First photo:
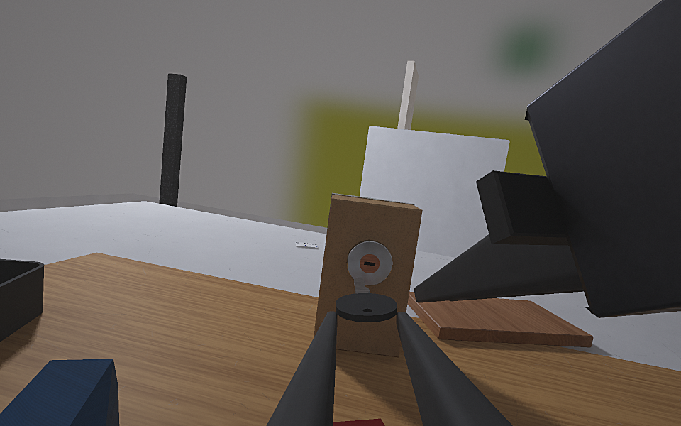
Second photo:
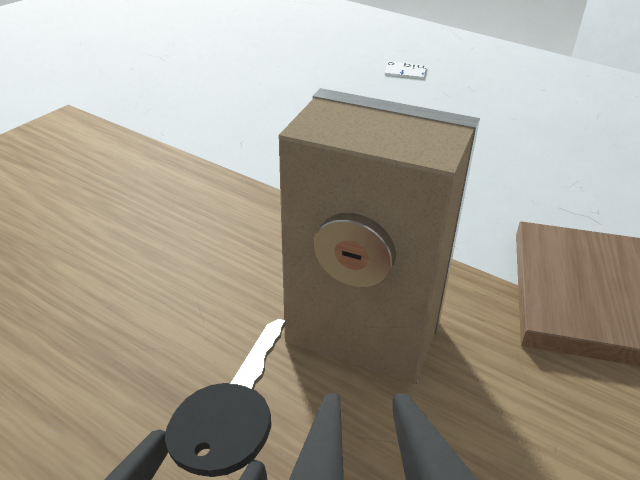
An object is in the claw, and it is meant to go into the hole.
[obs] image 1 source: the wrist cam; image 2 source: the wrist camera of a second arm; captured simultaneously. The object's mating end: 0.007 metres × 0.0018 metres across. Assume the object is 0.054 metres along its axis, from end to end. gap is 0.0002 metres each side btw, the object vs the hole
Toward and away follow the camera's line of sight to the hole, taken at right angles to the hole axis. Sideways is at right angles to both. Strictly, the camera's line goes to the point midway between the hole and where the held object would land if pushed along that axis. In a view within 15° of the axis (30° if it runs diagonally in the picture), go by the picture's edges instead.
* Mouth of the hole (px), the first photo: (369, 263)
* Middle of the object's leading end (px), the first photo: (360, 278)
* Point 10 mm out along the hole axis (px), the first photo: (370, 267)
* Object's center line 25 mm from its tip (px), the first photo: (363, 294)
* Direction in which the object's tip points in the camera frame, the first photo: [-0.01, -0.14, 0.99]
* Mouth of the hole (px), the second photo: (351, 255)
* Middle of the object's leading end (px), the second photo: (282, 321)
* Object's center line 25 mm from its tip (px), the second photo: (246, 381)
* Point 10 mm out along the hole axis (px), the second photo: (341, 272)
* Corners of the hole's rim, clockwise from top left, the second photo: (342, 250), (361, 255), (361, 260), (341, 255)
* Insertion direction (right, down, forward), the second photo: [0.38, -0.57, 0.73]
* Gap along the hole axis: 4.02 cm
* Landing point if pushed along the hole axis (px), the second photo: (329, 246)
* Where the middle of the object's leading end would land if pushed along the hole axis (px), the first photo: (356, 260)

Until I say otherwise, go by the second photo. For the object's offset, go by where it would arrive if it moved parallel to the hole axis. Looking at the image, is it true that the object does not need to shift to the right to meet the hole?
No

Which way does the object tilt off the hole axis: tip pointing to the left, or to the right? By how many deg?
Left, 1°

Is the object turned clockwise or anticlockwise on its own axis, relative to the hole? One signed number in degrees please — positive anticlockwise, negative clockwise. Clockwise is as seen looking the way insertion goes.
8

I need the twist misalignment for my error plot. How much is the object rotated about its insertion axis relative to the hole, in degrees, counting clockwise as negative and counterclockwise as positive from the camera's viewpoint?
8°
